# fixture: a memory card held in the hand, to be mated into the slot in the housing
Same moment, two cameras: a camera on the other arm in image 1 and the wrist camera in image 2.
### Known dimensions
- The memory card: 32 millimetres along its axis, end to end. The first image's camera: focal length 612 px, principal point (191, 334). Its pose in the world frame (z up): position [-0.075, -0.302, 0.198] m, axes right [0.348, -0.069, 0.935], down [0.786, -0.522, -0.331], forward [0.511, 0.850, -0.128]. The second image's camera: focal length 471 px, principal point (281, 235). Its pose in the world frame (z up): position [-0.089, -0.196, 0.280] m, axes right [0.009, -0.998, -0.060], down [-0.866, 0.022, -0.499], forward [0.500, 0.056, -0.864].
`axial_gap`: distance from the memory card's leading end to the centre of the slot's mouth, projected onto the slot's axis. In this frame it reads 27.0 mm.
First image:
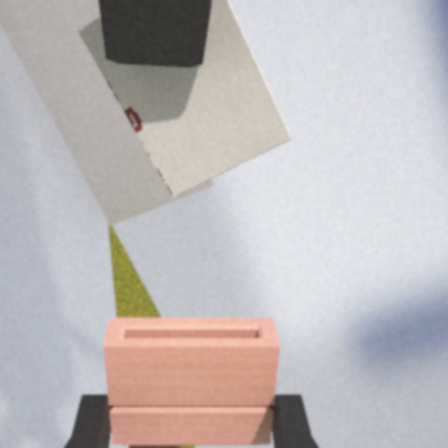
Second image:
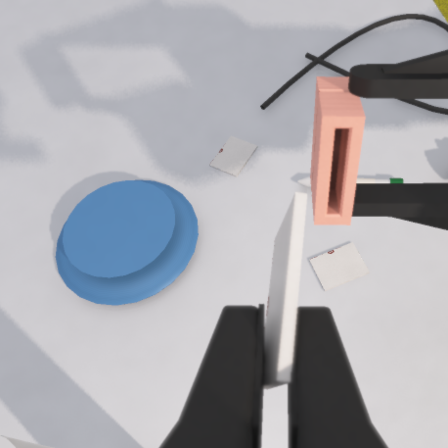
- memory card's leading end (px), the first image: (230, 168)
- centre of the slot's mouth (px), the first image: (191, 331)
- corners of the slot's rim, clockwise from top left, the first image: (124, 326), (258, 326), (259, 336), (123, 336)
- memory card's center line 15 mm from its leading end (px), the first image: (190, 90)
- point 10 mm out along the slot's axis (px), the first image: (191, 284)
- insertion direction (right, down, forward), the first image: [0.00, 0.84, 0.55]
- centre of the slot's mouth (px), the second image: (337, 175)
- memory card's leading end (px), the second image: (289, 217)
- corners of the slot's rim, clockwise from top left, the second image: (335, 129), (349, 129), (339, 215), (326, 215)
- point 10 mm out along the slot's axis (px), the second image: (341, 198)
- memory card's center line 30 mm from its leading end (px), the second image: (273, 374)
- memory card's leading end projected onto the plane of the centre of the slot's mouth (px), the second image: (288, 149)
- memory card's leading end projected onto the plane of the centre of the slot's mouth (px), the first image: (225, 298)

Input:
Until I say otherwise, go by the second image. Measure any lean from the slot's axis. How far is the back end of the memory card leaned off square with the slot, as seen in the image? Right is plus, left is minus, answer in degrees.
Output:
-9°

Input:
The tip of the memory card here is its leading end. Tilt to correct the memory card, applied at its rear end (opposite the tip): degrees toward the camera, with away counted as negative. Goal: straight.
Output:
28°

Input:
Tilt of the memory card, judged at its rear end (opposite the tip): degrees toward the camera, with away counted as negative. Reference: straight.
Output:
-28°

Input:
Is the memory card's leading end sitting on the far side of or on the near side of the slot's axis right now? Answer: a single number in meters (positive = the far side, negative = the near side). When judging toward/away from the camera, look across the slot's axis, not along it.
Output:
-0.0087

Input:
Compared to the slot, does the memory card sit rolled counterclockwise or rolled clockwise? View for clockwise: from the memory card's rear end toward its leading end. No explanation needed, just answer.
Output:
clockwise

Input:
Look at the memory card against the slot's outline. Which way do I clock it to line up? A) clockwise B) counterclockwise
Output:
B

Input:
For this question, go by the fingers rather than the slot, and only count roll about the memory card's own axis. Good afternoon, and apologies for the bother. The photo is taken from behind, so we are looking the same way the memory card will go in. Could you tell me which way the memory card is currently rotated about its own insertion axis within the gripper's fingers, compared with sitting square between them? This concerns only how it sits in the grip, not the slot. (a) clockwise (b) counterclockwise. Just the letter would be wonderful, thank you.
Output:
a

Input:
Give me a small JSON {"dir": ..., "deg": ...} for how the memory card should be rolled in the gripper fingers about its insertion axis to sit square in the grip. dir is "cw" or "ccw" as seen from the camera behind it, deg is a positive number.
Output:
{"dir": "ccw", "deg": 9}

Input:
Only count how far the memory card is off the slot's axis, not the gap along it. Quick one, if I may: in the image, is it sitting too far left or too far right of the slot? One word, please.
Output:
left

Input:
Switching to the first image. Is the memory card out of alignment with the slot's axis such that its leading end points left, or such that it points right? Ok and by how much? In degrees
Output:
right, 29°

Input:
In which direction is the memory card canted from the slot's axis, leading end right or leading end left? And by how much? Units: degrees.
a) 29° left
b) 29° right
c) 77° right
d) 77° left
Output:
b
